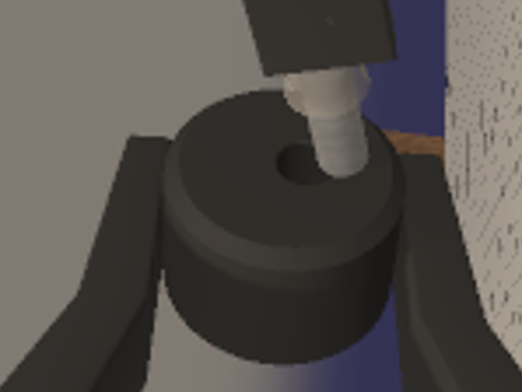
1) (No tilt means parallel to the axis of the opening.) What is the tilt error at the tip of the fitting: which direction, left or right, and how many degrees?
Right, 14°
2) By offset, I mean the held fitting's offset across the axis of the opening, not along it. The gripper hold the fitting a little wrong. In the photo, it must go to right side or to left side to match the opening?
Left side
